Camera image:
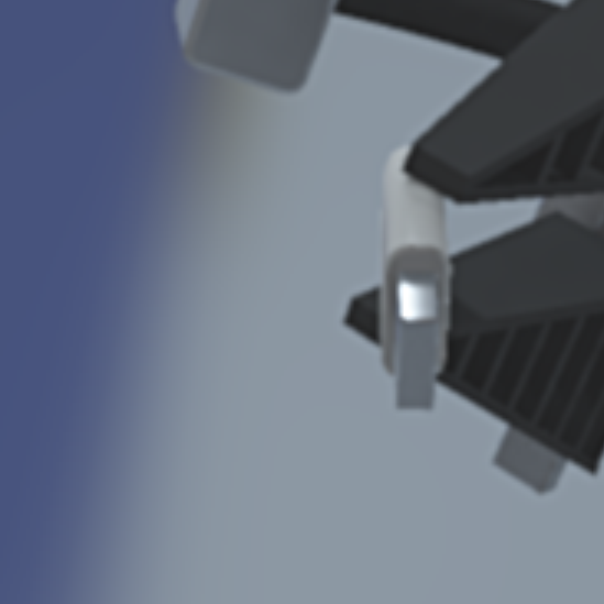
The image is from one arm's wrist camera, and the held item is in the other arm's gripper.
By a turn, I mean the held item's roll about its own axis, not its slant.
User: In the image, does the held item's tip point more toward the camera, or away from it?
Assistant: toward
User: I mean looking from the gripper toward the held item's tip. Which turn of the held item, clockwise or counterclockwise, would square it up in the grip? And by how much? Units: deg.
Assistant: counterclockwise, 18°
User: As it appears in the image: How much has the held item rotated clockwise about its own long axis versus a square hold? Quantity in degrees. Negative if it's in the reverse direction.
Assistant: -18
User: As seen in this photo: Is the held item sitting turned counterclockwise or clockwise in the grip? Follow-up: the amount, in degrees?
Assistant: counterclockwise, 18°
